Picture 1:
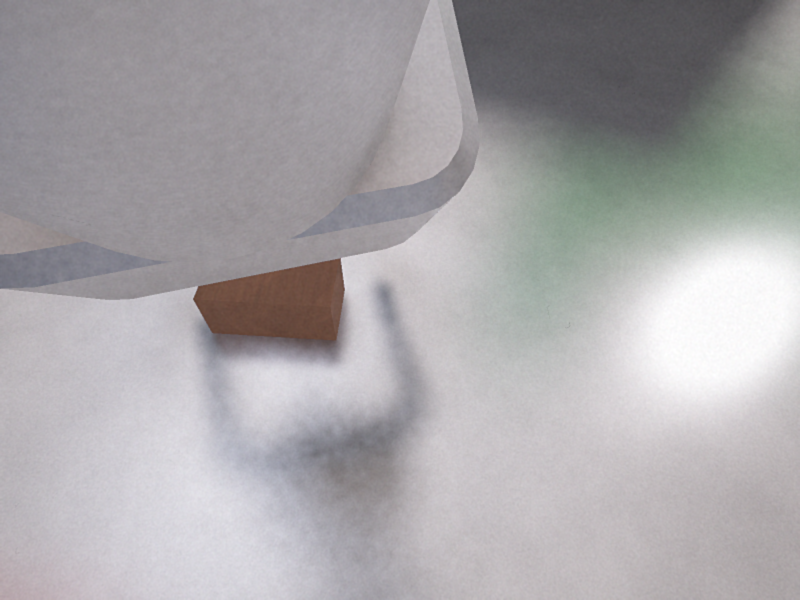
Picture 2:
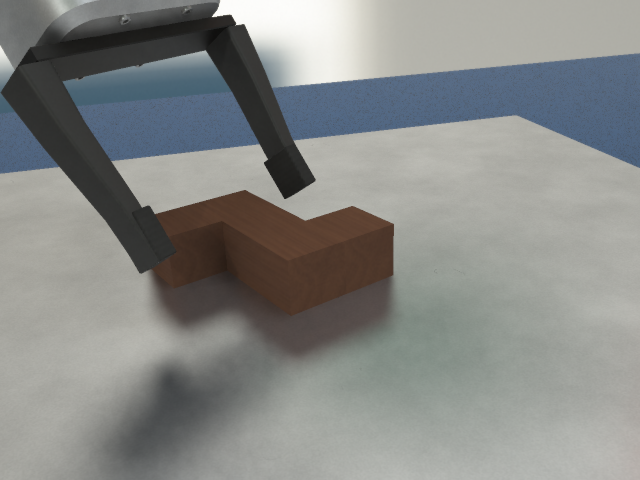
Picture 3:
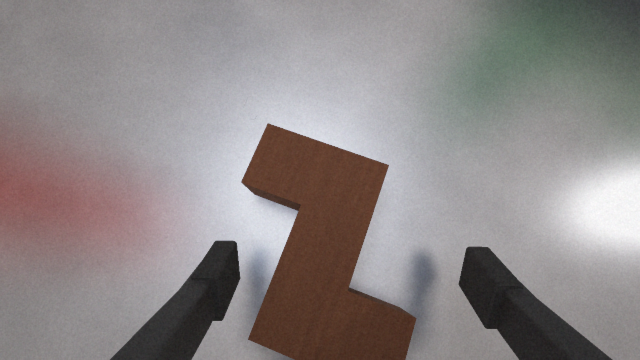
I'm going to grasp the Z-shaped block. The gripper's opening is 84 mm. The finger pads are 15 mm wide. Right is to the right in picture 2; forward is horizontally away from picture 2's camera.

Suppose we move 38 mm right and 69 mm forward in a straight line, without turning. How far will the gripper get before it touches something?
About 34 mm
